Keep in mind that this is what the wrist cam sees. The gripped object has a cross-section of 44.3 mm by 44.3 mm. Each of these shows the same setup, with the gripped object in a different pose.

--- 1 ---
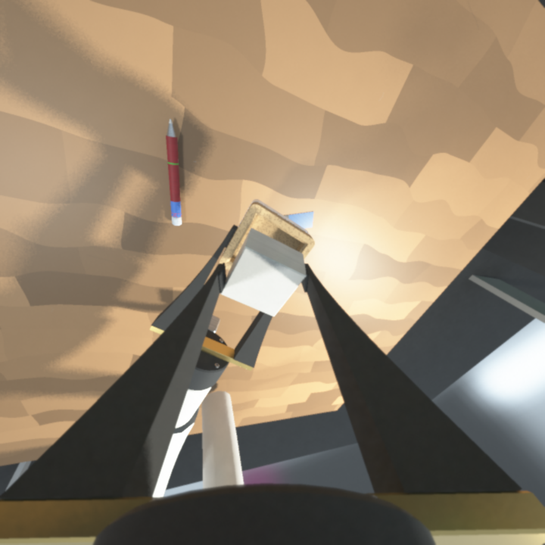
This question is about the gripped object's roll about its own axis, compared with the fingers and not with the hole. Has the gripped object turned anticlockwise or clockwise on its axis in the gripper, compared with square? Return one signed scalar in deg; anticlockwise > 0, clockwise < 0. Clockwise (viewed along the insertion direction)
-27

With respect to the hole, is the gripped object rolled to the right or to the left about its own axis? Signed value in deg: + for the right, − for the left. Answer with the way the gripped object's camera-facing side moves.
-4
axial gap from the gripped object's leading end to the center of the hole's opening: 14 mm

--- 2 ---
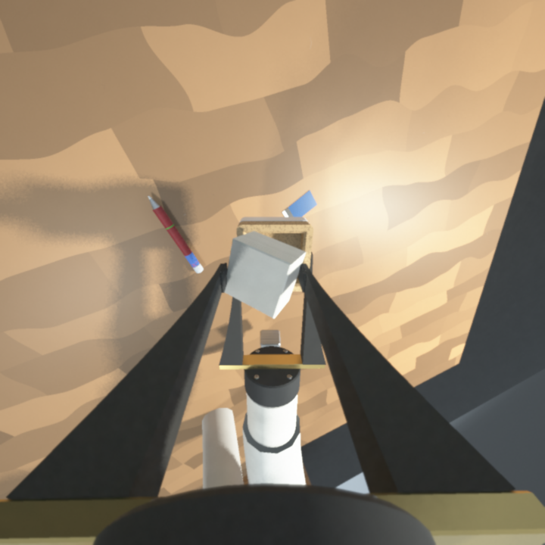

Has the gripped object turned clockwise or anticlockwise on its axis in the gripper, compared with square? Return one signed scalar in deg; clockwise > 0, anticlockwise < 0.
+15

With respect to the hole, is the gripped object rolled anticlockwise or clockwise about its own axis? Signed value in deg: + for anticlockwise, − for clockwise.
-14
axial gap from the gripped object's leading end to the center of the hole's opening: 13 mm

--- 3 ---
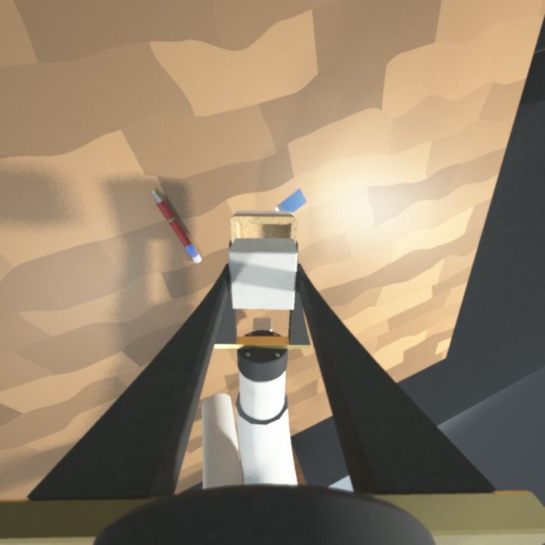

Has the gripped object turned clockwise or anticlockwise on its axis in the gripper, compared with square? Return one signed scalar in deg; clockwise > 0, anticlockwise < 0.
0

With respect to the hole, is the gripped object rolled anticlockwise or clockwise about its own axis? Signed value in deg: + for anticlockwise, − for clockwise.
+1

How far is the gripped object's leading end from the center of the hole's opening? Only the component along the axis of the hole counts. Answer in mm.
Can't tell exactly at this size: roughly 34 to 56 mm. A closer look would settle it.

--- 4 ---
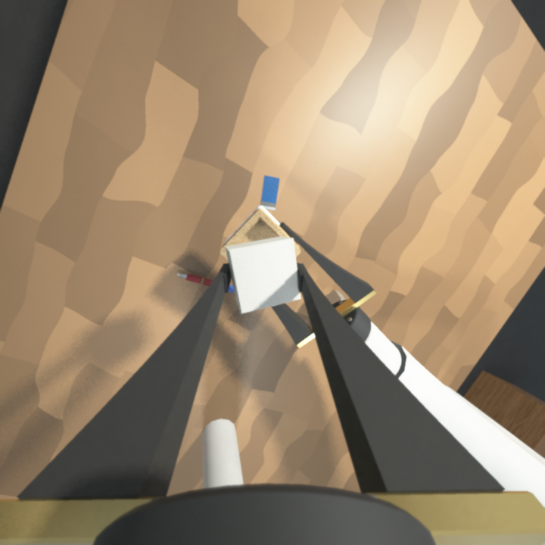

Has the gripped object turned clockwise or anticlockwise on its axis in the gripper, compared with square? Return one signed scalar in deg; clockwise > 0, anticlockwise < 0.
-9

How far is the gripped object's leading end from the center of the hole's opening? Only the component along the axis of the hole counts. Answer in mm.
Can't tell exactly at this size: roughly 46 to 69 mm. A closer look would settle it.

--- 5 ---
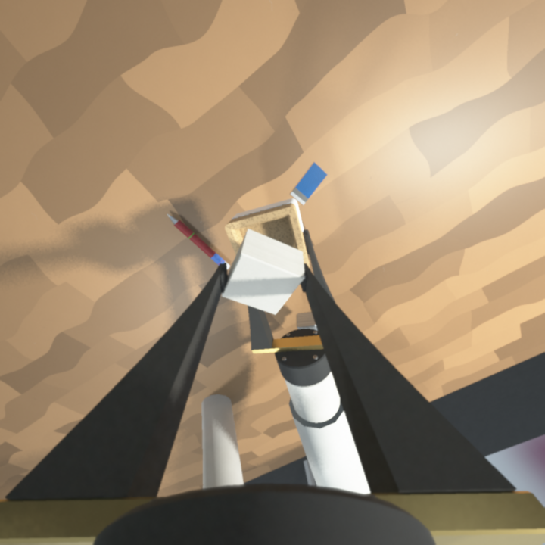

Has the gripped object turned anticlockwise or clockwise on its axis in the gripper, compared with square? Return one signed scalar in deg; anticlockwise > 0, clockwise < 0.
-24
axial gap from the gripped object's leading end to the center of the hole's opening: 21 mm

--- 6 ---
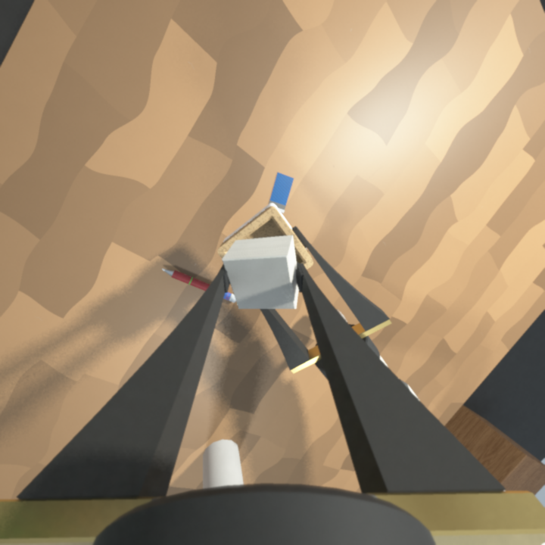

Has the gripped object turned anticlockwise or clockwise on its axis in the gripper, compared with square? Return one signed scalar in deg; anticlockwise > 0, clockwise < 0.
+11

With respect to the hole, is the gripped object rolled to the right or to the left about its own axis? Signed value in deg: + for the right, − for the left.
+27
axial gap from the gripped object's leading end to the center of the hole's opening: 15 mm

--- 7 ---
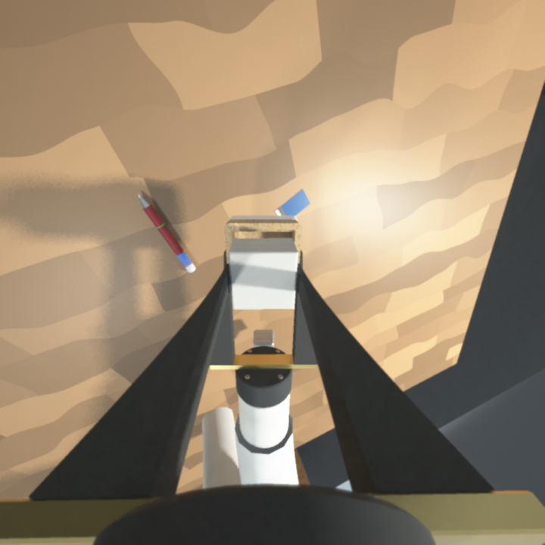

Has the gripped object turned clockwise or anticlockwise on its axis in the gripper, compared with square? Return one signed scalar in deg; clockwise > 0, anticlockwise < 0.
0

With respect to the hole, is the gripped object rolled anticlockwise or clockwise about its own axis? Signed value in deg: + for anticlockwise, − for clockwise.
0
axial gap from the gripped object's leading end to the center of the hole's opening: 10 mm

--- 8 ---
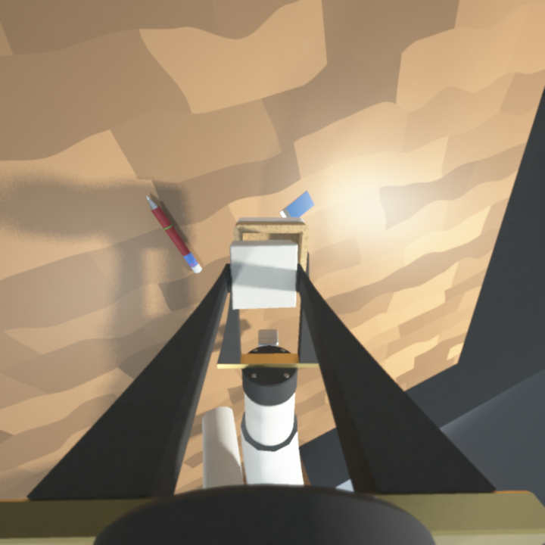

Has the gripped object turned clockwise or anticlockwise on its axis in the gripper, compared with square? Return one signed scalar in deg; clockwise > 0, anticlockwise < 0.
0

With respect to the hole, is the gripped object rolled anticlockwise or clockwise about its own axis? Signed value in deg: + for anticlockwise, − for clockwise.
0
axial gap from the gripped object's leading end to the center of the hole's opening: 14 mm
